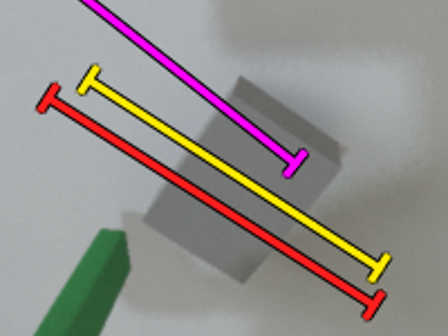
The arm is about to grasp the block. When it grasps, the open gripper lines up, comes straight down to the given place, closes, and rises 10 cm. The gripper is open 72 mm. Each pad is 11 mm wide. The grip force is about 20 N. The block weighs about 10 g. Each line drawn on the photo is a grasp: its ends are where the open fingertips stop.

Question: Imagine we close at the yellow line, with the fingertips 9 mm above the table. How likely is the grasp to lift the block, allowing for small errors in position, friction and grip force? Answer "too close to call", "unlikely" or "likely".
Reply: likely
